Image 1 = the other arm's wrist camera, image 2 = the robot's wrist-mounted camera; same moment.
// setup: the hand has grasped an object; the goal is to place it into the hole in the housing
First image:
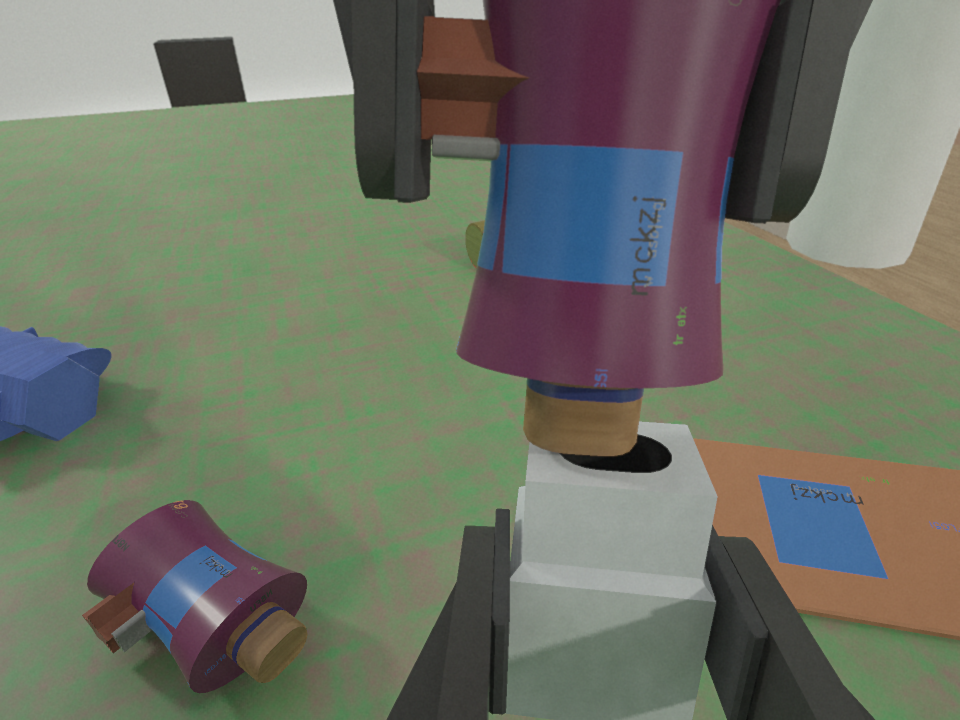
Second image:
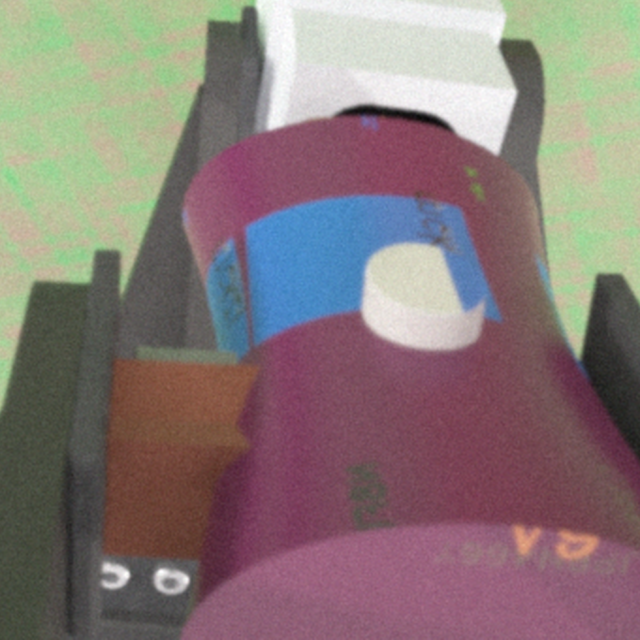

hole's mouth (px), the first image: (613, 450)
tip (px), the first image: (578, 438)
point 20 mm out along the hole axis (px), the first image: (630, 293)
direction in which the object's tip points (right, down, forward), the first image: [-0.05, 0.96, 0.28]
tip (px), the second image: (343, 158)
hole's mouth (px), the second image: (388, 148)
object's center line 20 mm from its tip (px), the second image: (376, 287)
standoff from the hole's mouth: 2 mm
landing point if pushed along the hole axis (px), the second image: (341, 148)
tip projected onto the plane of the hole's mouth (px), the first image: (577, 450)
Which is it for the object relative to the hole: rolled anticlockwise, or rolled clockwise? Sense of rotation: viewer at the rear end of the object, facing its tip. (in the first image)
anticlockwise
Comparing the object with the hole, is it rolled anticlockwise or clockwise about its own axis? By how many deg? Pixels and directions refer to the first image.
4.9° anticlockwise
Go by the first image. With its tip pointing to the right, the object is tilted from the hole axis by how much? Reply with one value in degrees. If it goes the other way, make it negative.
-1.3
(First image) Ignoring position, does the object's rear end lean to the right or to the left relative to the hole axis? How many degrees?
1.3° right
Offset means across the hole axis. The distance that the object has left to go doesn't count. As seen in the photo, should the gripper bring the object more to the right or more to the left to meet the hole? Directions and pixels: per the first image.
It should bring it more to the right.
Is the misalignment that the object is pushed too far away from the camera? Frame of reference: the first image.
No
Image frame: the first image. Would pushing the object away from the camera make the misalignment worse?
No
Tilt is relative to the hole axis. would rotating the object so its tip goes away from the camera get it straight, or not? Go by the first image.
yes
